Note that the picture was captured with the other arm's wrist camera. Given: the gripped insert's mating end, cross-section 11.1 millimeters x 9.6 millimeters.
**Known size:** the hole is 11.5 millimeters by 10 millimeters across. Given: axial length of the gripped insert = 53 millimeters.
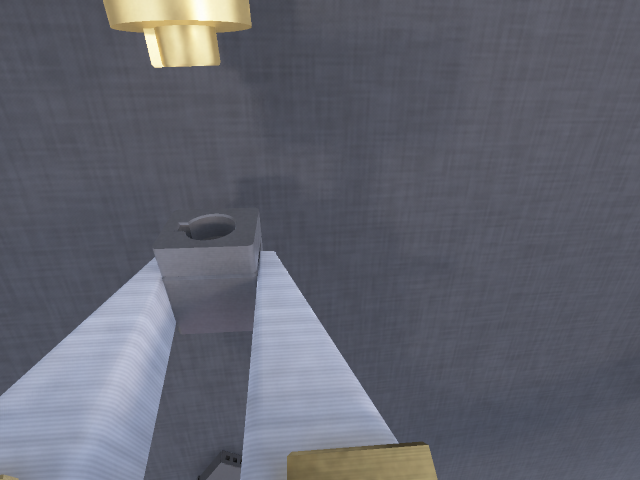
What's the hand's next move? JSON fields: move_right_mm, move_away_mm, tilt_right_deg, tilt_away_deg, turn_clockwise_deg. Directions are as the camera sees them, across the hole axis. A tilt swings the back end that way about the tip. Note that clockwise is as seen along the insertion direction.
{"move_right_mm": -2.0, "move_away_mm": -5.1, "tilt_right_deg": 1, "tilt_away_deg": -5, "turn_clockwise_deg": 0}
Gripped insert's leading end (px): [192, 66]
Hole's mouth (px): [210, 226]
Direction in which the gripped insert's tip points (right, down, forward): [0.03, 0.88, 0.47]
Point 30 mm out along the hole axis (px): [178, 60]
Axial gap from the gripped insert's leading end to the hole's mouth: 28.8 mm
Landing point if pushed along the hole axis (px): [218, 213]
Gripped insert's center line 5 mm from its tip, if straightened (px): [186, 31]
